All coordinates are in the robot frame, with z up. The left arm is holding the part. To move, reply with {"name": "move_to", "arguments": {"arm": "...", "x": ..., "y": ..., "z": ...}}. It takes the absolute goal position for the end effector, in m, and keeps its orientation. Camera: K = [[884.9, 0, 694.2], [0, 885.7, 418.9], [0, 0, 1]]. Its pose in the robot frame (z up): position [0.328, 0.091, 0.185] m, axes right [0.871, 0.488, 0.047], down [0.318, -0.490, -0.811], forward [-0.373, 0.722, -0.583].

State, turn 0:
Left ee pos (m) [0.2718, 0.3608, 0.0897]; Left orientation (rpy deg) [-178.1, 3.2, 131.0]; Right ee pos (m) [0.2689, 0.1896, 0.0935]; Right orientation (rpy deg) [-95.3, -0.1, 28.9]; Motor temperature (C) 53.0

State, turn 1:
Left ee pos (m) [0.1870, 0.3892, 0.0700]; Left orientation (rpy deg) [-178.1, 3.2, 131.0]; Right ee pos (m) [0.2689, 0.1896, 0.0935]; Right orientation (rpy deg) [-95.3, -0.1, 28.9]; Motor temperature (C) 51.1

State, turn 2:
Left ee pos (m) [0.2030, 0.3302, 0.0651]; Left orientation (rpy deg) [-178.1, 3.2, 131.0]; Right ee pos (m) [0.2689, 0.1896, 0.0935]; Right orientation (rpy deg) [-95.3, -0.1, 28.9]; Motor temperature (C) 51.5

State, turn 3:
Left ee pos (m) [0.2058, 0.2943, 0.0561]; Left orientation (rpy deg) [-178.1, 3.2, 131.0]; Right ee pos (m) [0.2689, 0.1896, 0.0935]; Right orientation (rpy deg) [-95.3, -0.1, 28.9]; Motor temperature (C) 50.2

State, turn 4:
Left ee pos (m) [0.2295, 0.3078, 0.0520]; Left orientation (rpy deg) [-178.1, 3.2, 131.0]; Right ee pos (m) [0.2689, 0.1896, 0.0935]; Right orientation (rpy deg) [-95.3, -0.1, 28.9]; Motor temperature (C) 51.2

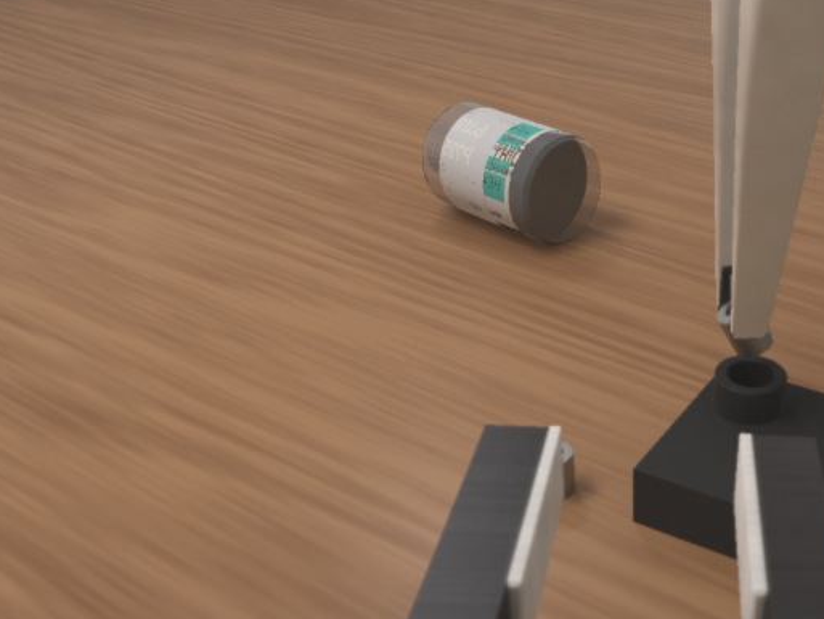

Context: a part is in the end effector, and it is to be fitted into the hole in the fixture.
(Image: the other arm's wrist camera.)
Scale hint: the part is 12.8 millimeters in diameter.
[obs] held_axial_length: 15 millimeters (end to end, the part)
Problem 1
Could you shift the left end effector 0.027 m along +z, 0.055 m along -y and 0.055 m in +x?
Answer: {"name": "move_to", "arguments": {"arm": "left", "x": 0.2845, "y": 0.2528, "z": 0.0790}}
